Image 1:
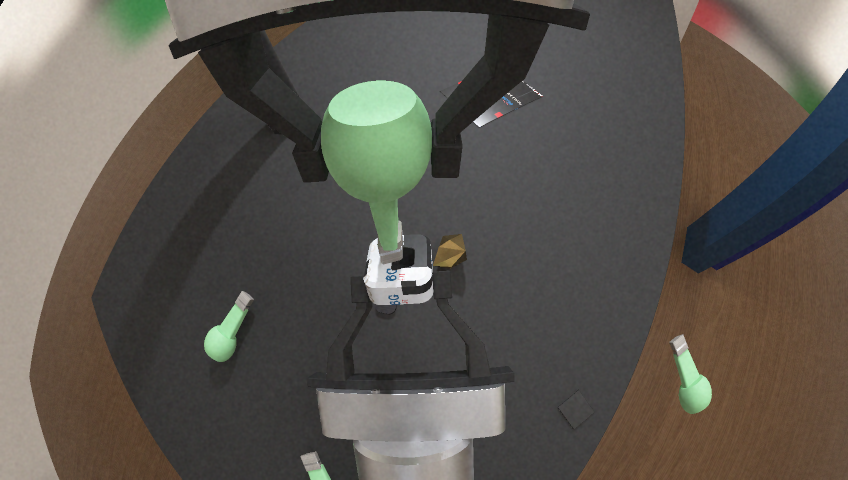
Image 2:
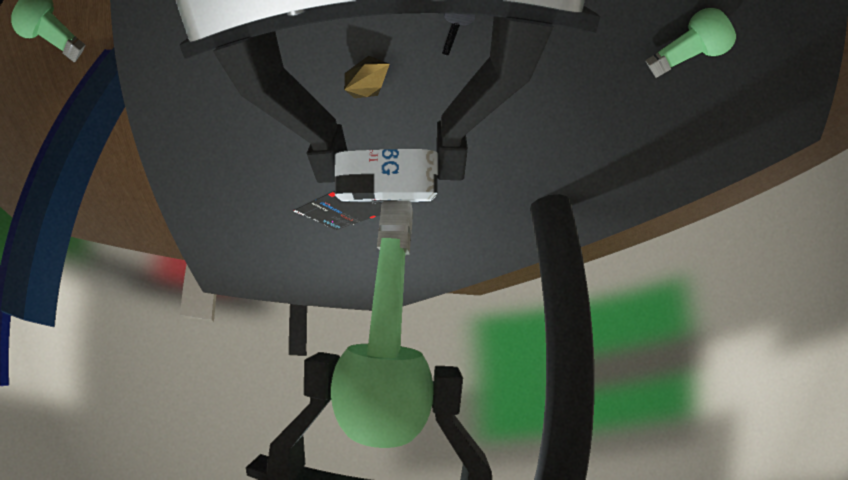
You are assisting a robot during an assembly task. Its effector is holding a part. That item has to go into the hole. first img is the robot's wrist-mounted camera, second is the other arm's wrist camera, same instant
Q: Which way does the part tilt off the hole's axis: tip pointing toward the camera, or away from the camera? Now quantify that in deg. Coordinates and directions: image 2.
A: 15° away
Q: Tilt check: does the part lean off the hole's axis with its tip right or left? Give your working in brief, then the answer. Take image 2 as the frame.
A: Tip at [398, 206]
50 mm back along its center line: [386, 335]
If it were straight, that would be at [400, 327]
The difference has a component of 14.4 px left
At about 2.51 px/mm, that's 14.4 / 2.51 = 5.7 mm
Its back end leans asin(5.7 / 50) = 7° that way, so its tip points right
=> right
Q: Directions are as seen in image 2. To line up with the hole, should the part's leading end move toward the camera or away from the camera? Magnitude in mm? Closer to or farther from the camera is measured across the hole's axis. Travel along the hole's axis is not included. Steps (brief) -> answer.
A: Image 2: tip at [398, 206], hole at [382, 200]
Image 1: tip at [392, 250], hole at [403, 257]
Let g be the gap along the axis, d the offset away from image 2's camera, and s the offset to the right in image 2
s ≈ 6.2 mm
In image 2 it looks 2.3 mm out along the axis: 1.0 g + 0.02 d = 2.3
In image 1 it looks 4.8 mm out along the axis: 0.74 g + 0.65 d + 0.19 s = 4.8
Solving: g = 2.2 mm, d = 3.0 mm
=> 3.0 mm toward
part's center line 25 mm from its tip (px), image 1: [388, 222]
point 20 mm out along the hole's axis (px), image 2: [382, 252]
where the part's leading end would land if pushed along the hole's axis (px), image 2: [398, 200]
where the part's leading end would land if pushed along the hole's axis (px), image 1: [393, 253]
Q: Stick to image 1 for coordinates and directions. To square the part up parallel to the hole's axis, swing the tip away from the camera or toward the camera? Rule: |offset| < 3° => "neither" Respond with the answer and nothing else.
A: toward
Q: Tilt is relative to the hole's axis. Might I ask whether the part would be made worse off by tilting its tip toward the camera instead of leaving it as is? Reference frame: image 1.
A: No
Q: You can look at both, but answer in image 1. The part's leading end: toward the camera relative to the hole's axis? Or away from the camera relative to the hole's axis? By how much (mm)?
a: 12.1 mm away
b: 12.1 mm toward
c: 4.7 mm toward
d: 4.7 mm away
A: d
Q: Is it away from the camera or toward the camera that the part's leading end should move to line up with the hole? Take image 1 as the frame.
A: toward
